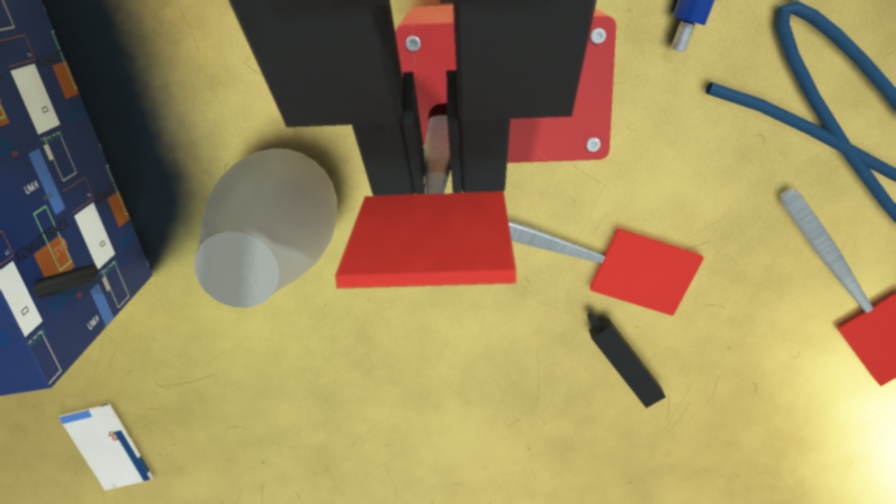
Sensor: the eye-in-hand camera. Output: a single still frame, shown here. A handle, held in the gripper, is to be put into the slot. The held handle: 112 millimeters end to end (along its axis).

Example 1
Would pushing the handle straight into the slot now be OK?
No. Move the handle 2 mm to the right. Then slide it straight in.
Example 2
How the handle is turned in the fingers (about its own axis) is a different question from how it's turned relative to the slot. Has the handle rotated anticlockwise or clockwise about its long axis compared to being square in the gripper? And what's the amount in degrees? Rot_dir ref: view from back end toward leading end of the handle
0°
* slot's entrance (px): (449, 116)
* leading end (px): (443, 119)
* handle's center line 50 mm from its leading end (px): (437, 167)
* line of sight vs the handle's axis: 14°
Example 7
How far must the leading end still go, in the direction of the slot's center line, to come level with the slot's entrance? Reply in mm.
Unclear when looking along the axis: roughly 0 to 8 mm. A side view would help.
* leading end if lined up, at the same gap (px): (449, 118)
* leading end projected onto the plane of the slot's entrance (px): (443, 117)
